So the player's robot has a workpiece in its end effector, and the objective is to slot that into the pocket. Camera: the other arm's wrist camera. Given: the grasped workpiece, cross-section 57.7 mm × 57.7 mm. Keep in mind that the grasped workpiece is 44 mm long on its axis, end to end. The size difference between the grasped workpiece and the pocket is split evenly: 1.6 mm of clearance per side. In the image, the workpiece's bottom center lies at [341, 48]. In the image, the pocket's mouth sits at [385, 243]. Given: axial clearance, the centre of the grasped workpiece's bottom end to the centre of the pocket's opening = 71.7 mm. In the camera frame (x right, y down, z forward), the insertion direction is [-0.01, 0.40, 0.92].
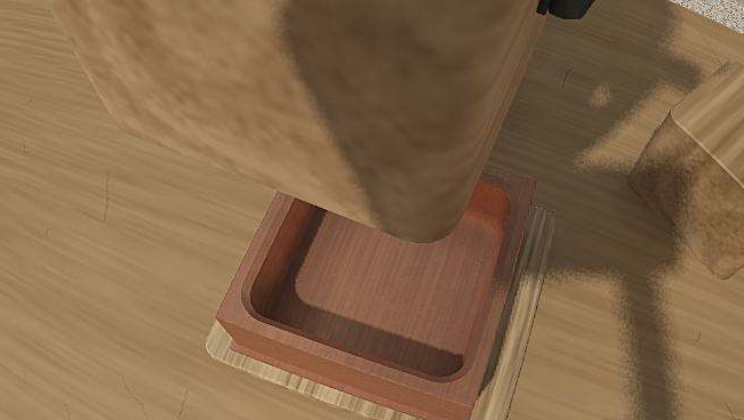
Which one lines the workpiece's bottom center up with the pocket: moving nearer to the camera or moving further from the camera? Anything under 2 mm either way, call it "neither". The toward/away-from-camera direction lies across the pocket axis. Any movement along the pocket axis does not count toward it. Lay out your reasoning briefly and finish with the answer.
Bottom at [341, 48], pocket at [385, 243]
Gap along the axis ≈ 71.7 mm
Pushed straight in, it lands at [357, 245]
Its miss has a component of 0.6 px nearer to the camera
Scale that way ≈ 3.26 px/mm
Offset = 0.6 / 3.26 = 0.2 mm
=> neither

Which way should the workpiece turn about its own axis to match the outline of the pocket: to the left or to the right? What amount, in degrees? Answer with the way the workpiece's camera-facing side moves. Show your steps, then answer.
Across its bottom, its midline runs from [205, 13] to [507, 102]
Matched to the pocket, that would run from [198, 21] to [510, 92]
So it's rolled about 5° to the left
=> 5° right

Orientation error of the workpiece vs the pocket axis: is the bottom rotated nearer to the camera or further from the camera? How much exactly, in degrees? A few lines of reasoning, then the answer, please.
Bottom at [341, 48]
10 mm back along its center line: [338, 0]
If it were straight, that would be at [338, 0]
The difference has a component of 0.0 px further from the camera
At about 3.91 px/mm, that's 0.0 / 3.91 = 0.0 mm
Its upper end leans asin(0.0 / 10) = 0° that way
=> 0°

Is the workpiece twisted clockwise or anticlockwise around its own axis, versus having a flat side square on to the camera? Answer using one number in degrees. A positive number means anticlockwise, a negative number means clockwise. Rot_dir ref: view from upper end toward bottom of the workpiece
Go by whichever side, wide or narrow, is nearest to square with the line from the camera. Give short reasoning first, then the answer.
Across its bottom, its midline runs from [205, 13] to [507, 102]
Square to the camera, that would run from [175, 69] to [509, 41]
So it's rolled about 30° clockwise
=> -30

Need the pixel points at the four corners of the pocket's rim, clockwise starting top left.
[325, 132], [517, 188], [460, 382], [239, 306]

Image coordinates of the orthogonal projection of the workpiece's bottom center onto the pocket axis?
[388, 45]
